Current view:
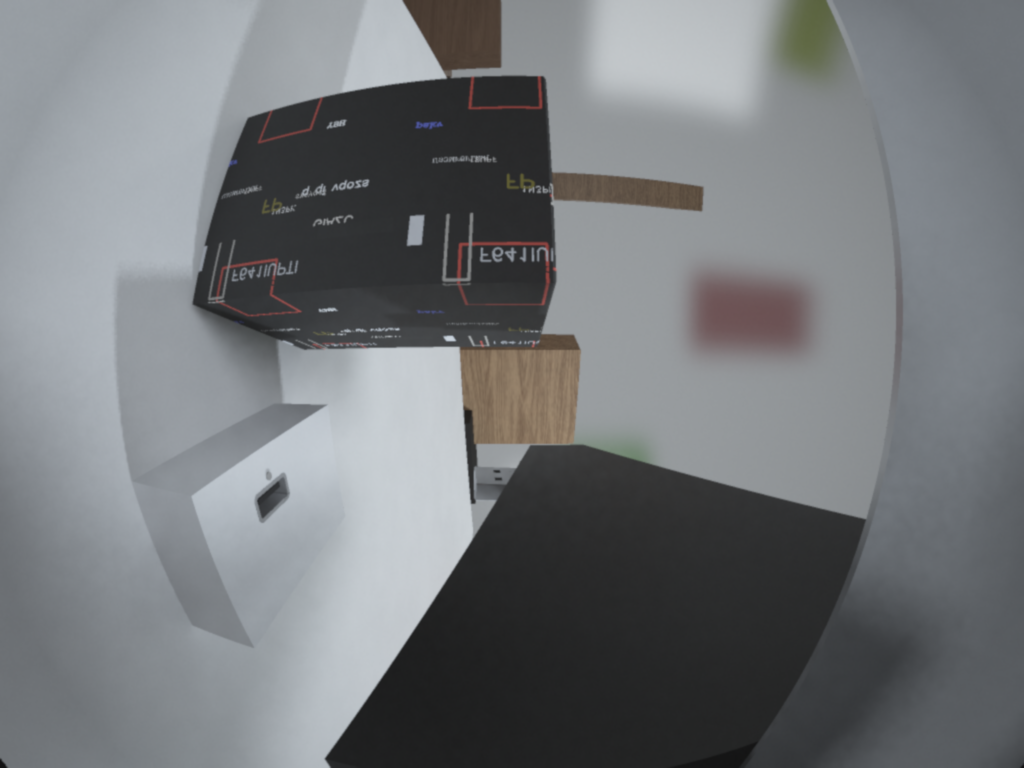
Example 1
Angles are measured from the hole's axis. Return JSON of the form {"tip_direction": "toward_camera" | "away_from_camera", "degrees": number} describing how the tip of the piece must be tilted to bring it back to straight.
{"tip_direction": "away_from_camera", "degrees": 8}
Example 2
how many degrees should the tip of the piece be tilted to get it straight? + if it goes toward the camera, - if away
-8°
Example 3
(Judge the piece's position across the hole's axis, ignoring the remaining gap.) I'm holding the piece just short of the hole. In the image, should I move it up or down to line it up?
down
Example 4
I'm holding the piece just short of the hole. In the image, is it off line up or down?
up
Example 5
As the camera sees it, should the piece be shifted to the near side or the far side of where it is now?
the near side
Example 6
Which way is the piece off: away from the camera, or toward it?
away
